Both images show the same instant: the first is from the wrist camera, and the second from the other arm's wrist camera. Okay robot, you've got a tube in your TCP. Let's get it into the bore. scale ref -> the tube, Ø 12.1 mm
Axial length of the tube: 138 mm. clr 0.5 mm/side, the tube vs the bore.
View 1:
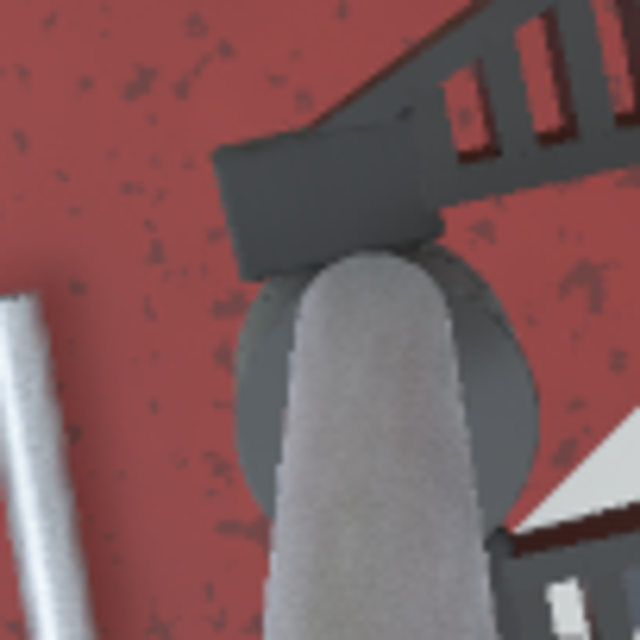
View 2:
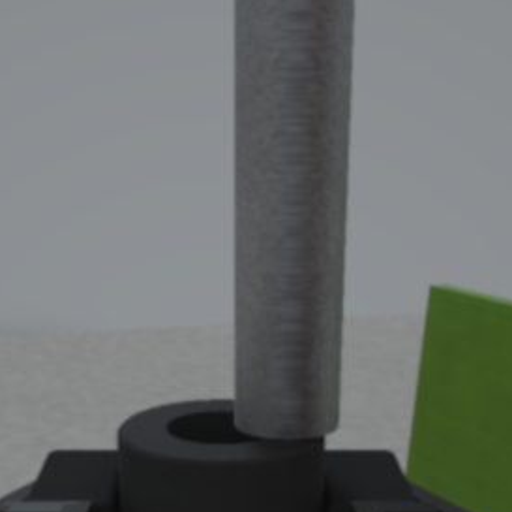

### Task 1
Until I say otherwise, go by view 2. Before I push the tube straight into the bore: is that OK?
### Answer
No. Swing the tube's tail end 2.1 degrees towards the camera, pivoting on its leading end. Move the tube 8 mm left. Then guide it straight in.
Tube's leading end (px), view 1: (373, 331)
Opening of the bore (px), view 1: (387, 425)
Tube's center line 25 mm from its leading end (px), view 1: (374, 400)
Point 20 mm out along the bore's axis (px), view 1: (399, 483)
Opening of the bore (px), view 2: (221, 426)
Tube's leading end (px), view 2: (286, 424)
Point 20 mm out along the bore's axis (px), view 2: (221, 251)
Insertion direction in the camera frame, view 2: [0.00, 0.94, 0.35]
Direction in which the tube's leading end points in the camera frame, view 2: [0.01, 0.95, 0.31]
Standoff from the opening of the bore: 0 mm
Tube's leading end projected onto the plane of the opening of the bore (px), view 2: (286, 427)
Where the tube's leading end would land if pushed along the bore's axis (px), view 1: (373, 330)

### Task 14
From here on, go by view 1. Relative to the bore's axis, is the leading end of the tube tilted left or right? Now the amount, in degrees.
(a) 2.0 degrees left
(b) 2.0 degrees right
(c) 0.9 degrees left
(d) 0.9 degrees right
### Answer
b

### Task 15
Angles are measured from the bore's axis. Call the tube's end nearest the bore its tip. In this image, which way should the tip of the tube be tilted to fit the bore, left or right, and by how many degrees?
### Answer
Left, 2.0 degrees
